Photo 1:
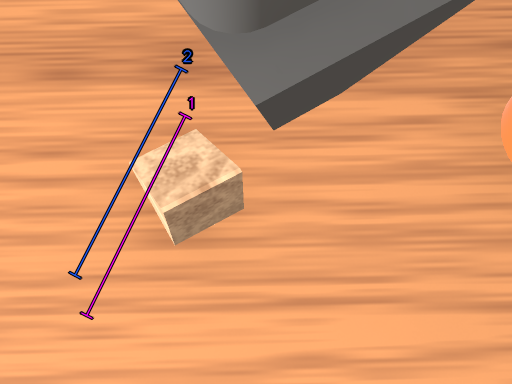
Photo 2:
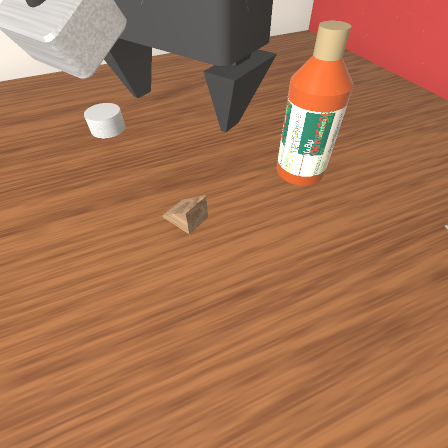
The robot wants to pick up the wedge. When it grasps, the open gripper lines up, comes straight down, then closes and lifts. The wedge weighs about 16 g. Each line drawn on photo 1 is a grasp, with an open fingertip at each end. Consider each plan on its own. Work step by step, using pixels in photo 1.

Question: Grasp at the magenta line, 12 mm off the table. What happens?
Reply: Open fingertips: (86, 315) and (185, 115)
Way in: clear.
The fingers overlap it by 16 mm from their tips.
They meet a corner or a slope.
That's too steep for friction to hold.
Answer: It slips out as the fingers close.

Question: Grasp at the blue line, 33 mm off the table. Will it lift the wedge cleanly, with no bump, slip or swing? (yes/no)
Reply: Open fingertips: (75, 275) and (181, 68)
Way in: clear.
Between the pads: nothing. They close 8 mm to the side of it.
Answer: no
